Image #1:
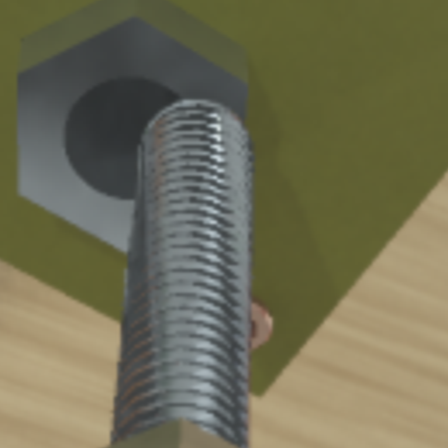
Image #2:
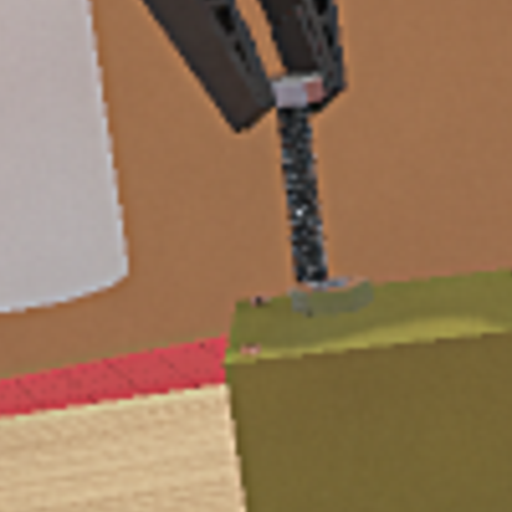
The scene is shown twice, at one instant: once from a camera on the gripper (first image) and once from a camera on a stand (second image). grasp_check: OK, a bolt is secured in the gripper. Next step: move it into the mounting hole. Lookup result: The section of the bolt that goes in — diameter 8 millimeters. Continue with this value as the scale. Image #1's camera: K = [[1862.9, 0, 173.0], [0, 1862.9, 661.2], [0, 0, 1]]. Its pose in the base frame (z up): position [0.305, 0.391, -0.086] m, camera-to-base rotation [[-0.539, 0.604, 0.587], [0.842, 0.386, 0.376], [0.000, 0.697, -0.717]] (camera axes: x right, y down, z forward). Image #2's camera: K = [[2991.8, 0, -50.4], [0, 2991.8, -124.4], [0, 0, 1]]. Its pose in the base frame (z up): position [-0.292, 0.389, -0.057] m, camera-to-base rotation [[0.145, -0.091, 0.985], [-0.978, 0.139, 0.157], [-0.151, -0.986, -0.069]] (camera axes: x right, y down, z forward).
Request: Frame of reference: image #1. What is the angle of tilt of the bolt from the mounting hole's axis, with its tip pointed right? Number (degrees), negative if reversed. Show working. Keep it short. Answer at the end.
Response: Tip at x=196, y=149
30 mm back along its center line: x=181, y=412
If it were straight, that would be at x=201, y=413
The difference has a component of 19.7 px left
At about 17.57 px/mm, that's 19.7 / 17.57 = 1.1 mm
Its back end leans asin(1.1 / 30) = 2° that way, so its tip points right
=> +2
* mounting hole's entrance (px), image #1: x=130, y=140
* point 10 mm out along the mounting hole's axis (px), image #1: x=128, y=216
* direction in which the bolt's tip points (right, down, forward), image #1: [0.04, -0.69, 0.72]
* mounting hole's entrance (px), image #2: x=330, y=283
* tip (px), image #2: x=311, y=281
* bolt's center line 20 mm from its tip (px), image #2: x=301, y=191
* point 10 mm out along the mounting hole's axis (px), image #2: x=323, y=238
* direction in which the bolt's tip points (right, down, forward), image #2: [0.12, 0.99, 0.06]
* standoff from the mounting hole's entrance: 1.4 mm
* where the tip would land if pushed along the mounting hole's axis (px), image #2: x=312, y=287
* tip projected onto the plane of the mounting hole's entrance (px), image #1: x=196, y=139
